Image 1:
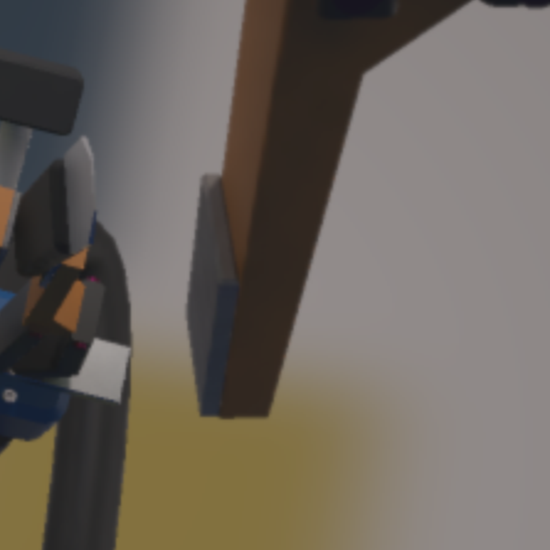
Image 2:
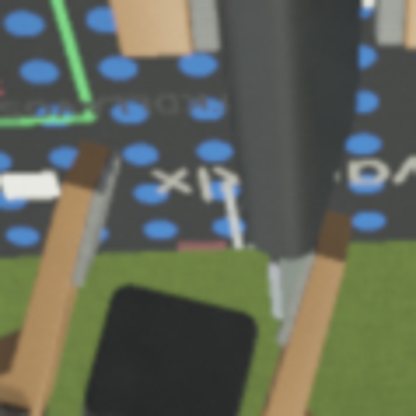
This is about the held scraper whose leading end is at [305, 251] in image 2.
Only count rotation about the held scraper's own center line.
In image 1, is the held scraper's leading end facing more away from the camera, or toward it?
toward
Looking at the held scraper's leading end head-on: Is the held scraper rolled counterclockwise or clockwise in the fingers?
counterclockwise
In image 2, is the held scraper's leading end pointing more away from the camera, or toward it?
away
